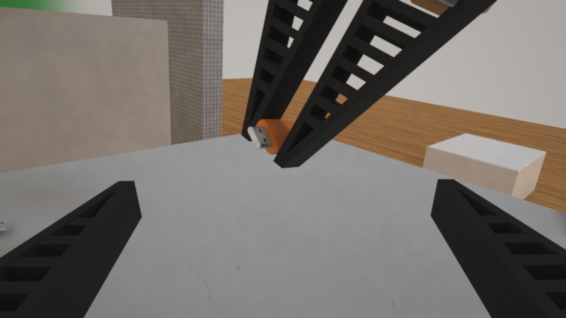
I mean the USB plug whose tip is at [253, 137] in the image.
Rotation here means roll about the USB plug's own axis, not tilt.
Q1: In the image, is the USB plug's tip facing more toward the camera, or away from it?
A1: Toward
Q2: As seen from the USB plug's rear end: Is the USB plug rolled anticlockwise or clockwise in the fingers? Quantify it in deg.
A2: Anticlockwise, 26°
